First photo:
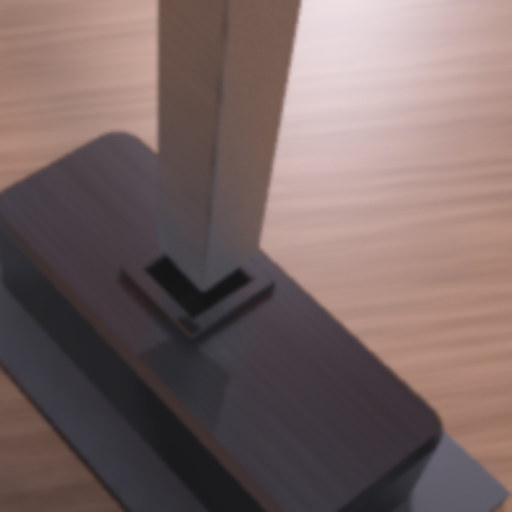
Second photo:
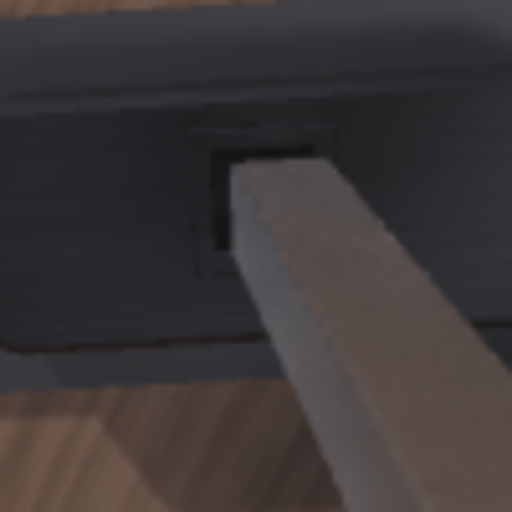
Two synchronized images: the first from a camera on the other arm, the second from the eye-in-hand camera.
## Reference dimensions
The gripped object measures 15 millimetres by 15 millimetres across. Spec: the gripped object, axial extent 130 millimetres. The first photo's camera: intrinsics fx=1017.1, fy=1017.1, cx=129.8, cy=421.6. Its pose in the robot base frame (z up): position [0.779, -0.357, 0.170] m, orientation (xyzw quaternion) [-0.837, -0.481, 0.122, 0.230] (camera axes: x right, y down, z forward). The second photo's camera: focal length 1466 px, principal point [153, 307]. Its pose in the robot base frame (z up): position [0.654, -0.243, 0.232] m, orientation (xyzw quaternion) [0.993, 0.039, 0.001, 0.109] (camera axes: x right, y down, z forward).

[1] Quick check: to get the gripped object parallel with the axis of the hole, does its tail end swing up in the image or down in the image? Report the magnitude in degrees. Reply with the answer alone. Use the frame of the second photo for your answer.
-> Up, 6 degrees
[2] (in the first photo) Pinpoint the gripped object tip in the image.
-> [207, 246]
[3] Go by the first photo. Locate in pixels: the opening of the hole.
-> [197, 273]
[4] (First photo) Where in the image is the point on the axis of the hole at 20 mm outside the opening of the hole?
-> [205, 208]
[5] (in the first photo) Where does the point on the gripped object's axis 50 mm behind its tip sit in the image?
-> [223, 68]
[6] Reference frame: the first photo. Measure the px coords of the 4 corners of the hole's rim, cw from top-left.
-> [144, 268], [202, 232], [251, 279], [193, 317]
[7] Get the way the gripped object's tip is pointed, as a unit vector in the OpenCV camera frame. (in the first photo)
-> [0.02, 0.39, 0.92]
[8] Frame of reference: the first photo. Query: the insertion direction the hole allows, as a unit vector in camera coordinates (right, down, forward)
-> [-0.02, 0.50, 0.86]
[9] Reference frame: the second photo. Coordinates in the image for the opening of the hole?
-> [265, 200]
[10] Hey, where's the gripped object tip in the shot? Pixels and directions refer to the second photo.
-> [281, 208]
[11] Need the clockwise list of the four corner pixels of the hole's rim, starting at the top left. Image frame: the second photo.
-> [212, 153], [313, 147], [317, 246], [217, 252]
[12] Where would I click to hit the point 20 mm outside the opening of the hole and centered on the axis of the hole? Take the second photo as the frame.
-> [274, 220]
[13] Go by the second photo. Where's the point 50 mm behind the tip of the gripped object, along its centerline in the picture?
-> [347, 315]
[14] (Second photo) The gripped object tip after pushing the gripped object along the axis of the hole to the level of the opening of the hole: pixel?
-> [276, 199]
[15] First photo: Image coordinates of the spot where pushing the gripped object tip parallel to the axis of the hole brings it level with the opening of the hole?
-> [203, 278]
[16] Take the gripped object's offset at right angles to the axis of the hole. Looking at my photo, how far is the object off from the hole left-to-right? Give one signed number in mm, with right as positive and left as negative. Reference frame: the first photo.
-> +1 mm
